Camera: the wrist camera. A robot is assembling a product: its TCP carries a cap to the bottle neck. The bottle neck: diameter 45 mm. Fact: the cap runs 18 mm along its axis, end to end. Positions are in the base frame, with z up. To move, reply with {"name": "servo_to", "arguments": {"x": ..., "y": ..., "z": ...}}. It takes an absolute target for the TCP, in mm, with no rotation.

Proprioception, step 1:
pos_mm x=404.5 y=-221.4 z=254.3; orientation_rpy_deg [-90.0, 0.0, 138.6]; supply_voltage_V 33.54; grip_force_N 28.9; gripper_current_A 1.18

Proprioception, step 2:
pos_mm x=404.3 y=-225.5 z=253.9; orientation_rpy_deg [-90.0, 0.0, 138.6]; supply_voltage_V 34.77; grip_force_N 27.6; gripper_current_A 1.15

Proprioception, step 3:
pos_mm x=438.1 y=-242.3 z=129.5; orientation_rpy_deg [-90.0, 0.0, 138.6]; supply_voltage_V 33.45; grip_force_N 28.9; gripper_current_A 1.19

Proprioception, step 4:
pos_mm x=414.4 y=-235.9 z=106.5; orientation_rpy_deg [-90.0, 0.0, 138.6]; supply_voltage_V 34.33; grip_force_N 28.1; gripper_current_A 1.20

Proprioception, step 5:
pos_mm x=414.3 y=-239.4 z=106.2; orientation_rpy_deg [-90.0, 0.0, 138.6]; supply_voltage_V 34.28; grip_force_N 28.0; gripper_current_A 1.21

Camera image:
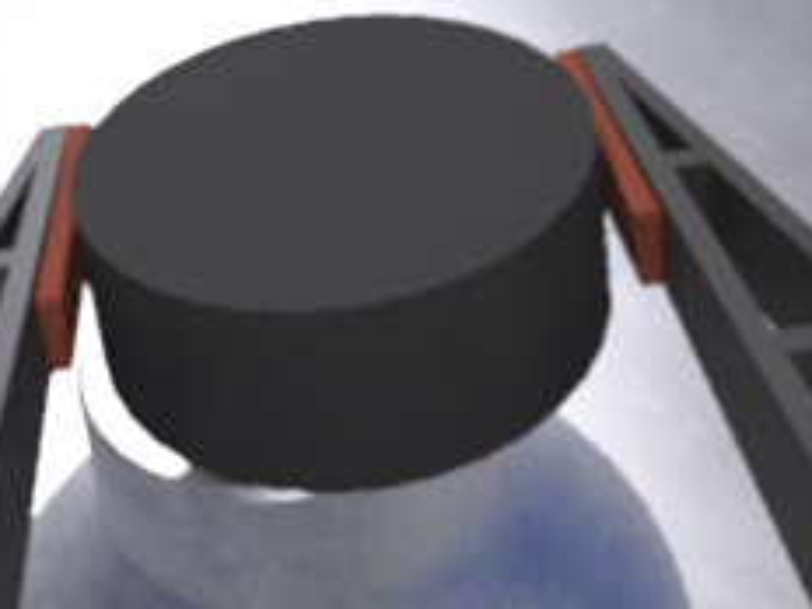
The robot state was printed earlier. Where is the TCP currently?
x=414.3 y=-239.4 z=106.2

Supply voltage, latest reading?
34.28 V

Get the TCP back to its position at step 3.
{"name": "servo_to", "arguments": {"x": 438.1, "y": -242.3, "z": 129.5}}

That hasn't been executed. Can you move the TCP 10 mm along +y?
{"name": "servo_to", "arguments": {"x": 414.3, "y": -229.4, "z": 106.2}}
